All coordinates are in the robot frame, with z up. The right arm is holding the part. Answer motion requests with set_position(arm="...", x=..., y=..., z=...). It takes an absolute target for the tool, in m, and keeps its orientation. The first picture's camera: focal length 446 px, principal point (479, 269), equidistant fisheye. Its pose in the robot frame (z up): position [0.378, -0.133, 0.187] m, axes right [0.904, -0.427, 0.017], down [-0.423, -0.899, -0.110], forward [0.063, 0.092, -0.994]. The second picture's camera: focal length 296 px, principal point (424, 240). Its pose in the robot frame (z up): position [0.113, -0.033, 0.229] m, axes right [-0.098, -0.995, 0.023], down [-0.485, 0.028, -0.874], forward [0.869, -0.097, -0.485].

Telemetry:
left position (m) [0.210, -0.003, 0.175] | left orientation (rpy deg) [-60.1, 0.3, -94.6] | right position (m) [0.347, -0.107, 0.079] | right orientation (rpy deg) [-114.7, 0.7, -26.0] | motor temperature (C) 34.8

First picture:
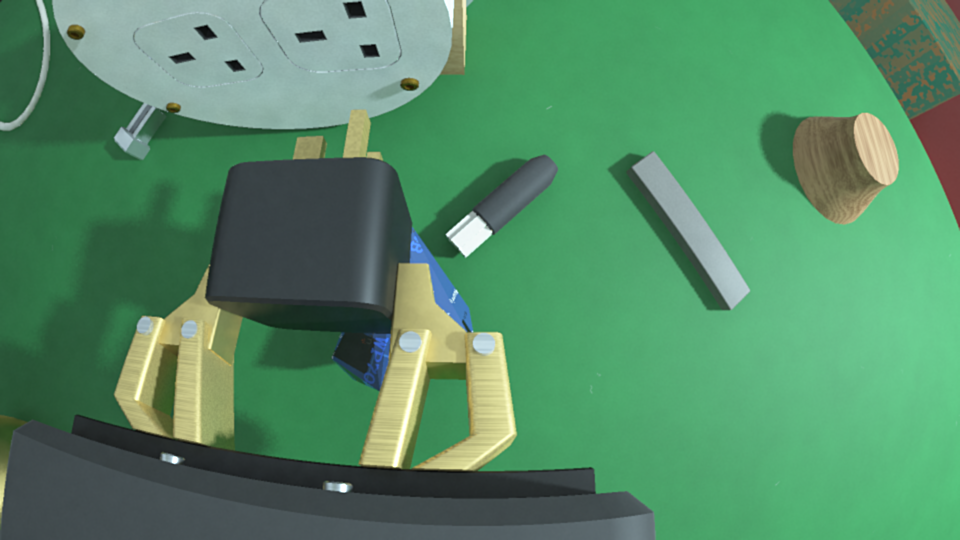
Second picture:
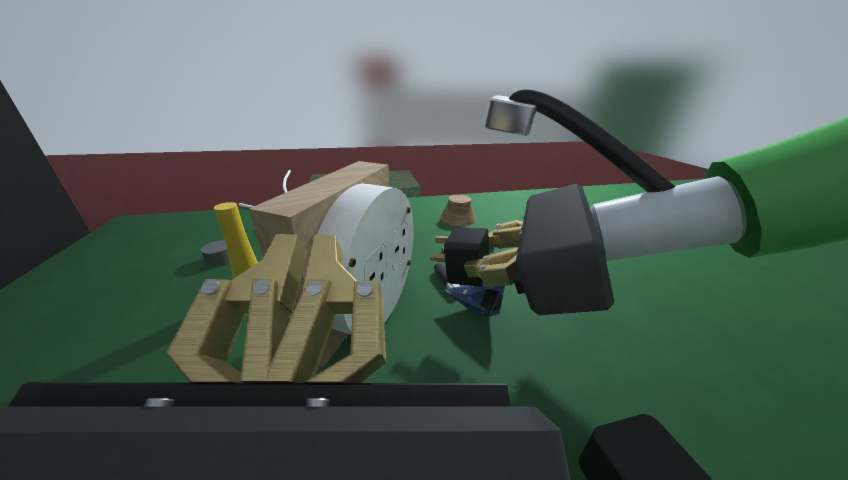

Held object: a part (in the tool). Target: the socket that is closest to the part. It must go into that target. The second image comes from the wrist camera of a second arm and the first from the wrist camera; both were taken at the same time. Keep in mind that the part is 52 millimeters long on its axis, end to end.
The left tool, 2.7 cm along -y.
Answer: set_position(arm="left", x=0.210, y=-0.030, z=0.175)
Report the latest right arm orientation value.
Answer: [-114.7, 0.7, -26.0]
